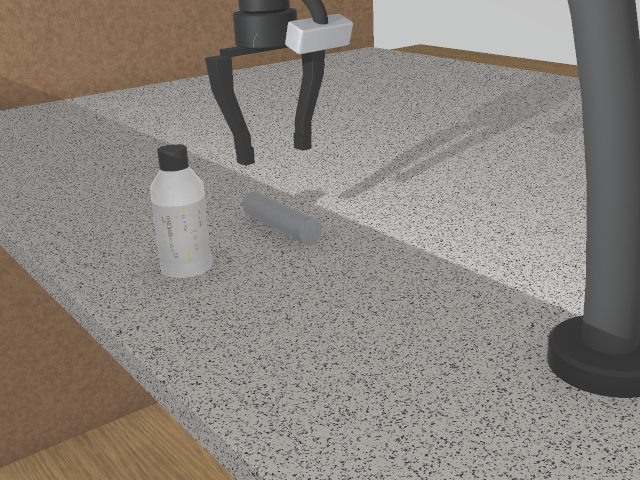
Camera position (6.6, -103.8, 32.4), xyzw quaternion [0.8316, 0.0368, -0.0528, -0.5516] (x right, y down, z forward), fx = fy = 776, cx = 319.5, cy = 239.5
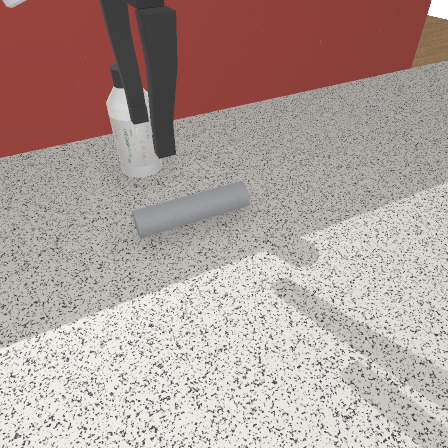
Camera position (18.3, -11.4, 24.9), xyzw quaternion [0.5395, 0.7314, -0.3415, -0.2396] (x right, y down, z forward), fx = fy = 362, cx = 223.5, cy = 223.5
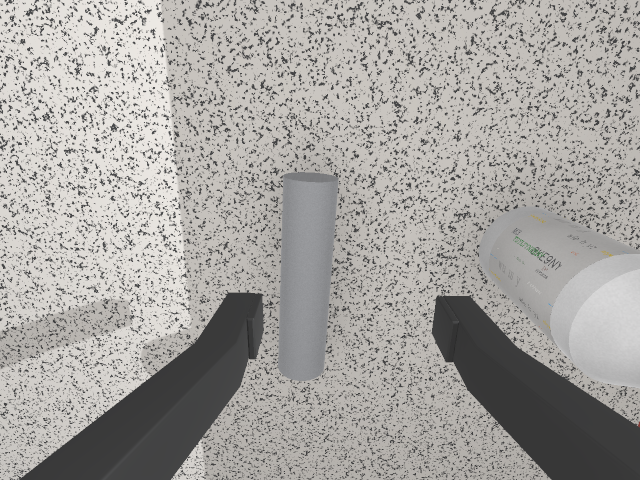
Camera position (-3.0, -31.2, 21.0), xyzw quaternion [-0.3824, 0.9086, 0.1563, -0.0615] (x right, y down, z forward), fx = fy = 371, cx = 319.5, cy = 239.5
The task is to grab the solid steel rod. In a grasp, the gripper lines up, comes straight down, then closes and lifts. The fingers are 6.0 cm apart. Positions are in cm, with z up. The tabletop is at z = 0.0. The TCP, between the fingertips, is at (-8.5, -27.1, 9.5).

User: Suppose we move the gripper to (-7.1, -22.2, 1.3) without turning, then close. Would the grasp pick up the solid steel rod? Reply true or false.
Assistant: false

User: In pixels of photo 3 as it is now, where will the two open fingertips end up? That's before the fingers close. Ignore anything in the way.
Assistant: (211, 276) and (313, 277)

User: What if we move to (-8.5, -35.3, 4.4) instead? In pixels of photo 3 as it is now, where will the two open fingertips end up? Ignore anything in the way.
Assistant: (410, 133) and (549, 135)

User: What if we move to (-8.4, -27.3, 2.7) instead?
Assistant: (286, 241) and (400, 243)

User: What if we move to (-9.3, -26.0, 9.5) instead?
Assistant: (259, 342) and (424, 345)

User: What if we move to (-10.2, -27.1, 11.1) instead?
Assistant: (295, 371) and (481, 374)

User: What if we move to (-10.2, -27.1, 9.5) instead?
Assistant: (299, 342) and (464, 345)

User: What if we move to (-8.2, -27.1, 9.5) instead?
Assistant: (257, 306) and (428, 309)

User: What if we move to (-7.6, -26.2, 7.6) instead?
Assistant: (239, 285) and (388, 288)
